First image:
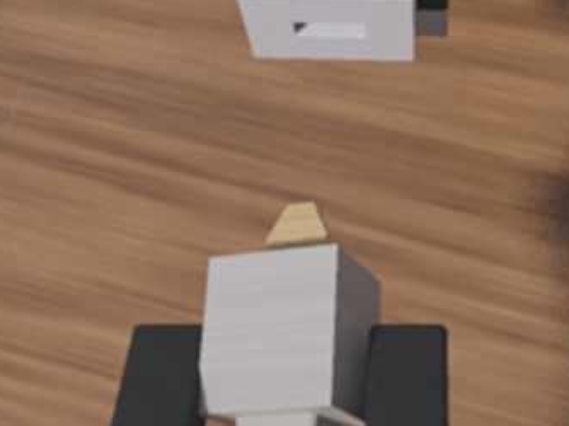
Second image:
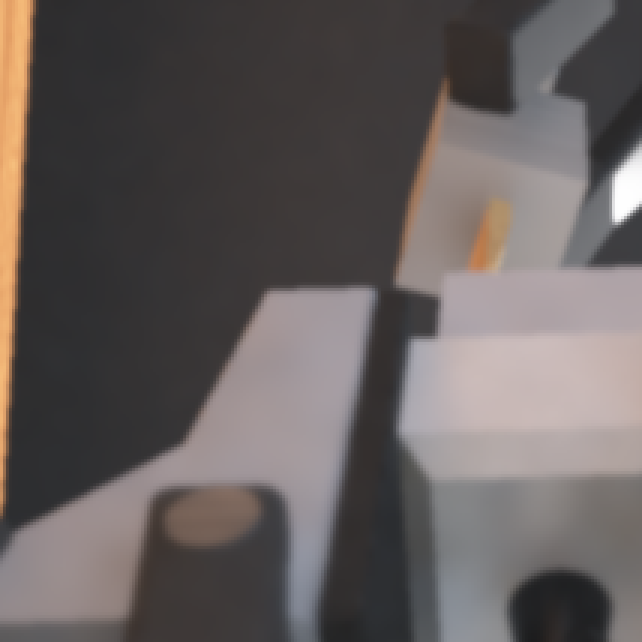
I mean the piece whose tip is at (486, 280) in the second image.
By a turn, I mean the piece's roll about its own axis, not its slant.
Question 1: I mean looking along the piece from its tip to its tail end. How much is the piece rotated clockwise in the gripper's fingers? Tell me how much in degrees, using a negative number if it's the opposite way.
+18
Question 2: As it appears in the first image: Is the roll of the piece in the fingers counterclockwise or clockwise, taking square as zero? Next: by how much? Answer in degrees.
Counterclockwise, 18 degrees
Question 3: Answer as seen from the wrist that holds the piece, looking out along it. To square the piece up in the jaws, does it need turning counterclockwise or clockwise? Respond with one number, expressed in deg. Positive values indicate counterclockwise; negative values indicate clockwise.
-18
